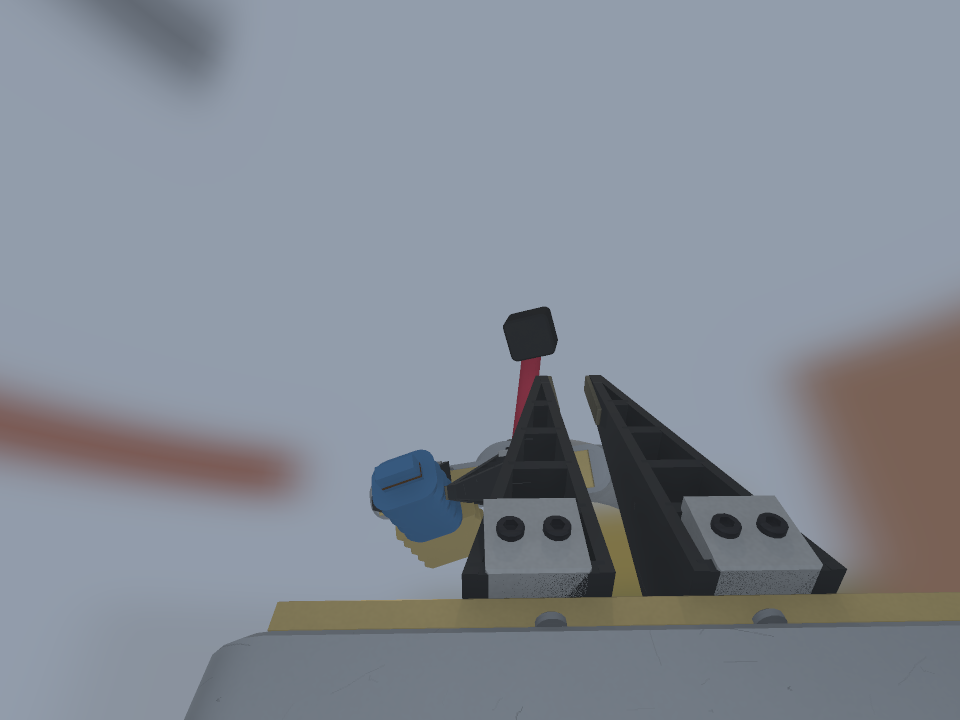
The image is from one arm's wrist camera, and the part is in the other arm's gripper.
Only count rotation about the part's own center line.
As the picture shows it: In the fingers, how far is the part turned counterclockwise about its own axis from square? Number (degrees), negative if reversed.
13.2
